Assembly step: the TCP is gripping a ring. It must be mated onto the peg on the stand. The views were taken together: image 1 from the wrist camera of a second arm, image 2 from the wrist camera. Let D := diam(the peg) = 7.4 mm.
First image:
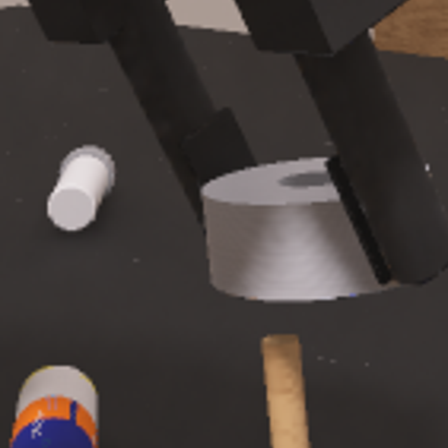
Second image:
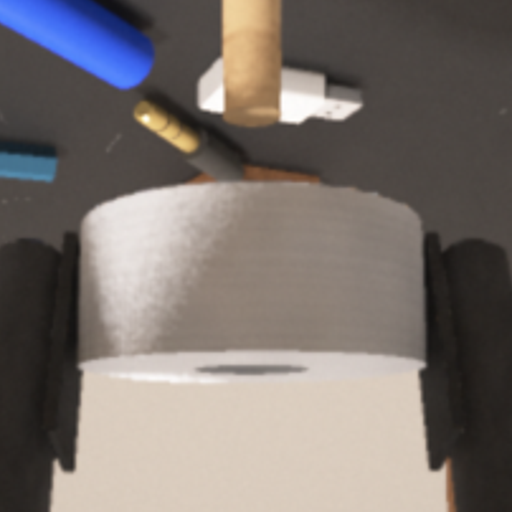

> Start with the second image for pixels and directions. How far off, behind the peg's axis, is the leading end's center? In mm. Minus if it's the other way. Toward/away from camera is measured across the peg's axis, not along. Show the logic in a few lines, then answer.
The second image: leading end at (251, 228), peg at (252, 116)
The first image: leading end at (323, 270), peg at (280, 339)
Let g be the gap along the axis, d the offset away from the second image's camera, and s the offset to the right in the second image
s ≈ -0.2 mm
In the second image it looks 14.9 mm out along the axis: 0.94 g + 0.35 d = 14.9
In the first image it looks 10.0 mm across the axis (right is positive): 0.79 d - 0.62 s = 10.0
Solving: g = 11.2 mm, d = 12.5 mm
Final answer: +12.5
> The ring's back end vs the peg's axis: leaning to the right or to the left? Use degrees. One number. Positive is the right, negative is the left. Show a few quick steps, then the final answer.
Leading end at (251, 228)
10 mm back along its center line: (251, 302)
If it were straight, that would be at (251, 302)
The difference has a component of 0.0 px to the left
At about 7.64 px/mm, that's 0.0 / 7.64 = 0.0 mm
Its back end leans asin(0.0 / 10) = 0° that way
Final answer: 0
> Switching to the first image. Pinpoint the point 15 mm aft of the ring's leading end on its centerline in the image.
(316, 197)
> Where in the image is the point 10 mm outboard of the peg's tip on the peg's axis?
(275, 291)
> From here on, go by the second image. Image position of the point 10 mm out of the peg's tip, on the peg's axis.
(252, 193)
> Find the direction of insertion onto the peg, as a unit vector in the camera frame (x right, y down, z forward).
[0.00, -0.98, 0.22]
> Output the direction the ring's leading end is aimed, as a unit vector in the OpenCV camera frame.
[0.00, -0.98, 0.22]
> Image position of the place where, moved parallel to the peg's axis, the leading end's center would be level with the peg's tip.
(250, 148)
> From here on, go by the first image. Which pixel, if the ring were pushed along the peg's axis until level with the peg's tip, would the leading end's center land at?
(328, 324)
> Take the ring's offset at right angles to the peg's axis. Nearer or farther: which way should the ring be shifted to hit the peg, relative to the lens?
Nearer
